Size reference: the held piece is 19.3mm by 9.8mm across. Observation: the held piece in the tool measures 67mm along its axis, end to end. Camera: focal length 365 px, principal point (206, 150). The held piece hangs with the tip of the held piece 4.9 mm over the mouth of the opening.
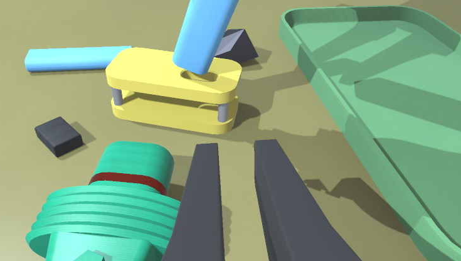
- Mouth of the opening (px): (200, 74)
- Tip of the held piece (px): (190, 64)
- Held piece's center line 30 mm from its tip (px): (208, 16)
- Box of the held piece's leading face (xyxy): [173, 55, 206, 74]
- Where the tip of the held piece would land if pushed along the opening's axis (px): (190, 73)
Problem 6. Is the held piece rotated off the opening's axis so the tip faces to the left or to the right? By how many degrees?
Left, 16°
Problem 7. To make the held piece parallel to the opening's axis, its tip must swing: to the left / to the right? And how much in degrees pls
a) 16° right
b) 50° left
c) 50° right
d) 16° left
a
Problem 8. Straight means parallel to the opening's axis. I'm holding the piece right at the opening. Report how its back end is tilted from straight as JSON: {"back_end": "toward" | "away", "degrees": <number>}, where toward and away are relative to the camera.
{"back_end": "toward", "degrees": 15}
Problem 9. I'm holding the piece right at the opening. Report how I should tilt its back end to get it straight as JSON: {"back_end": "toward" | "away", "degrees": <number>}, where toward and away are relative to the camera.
{"back_end": "away", "degrees": 15}
